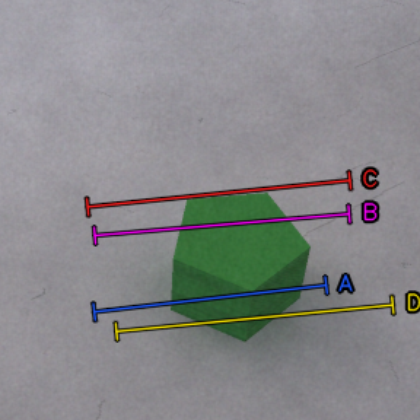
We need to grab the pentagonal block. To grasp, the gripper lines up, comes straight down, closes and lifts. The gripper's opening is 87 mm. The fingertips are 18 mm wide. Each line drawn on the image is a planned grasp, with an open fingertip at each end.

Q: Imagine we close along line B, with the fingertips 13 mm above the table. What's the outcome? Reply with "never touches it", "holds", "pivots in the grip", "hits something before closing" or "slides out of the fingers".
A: holds
